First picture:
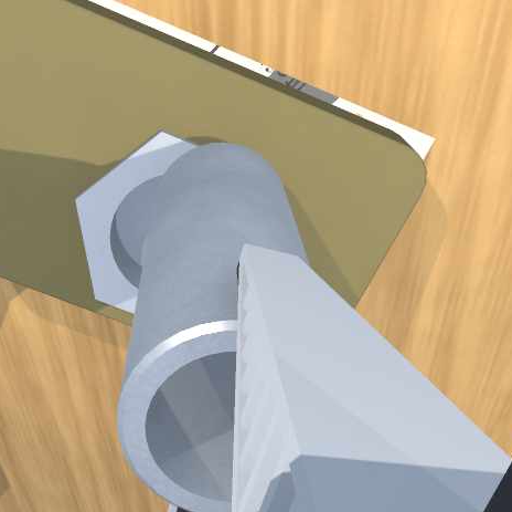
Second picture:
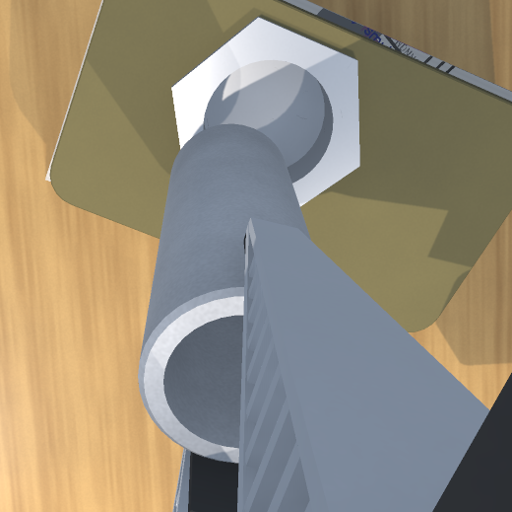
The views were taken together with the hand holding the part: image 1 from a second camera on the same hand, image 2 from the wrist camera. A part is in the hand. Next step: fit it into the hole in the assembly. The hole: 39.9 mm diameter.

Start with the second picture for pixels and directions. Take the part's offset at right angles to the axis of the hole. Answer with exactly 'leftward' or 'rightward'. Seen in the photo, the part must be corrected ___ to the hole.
rightward
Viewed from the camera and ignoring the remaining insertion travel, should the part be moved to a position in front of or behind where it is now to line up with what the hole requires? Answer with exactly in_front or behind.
in_front
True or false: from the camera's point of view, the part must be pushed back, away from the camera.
False
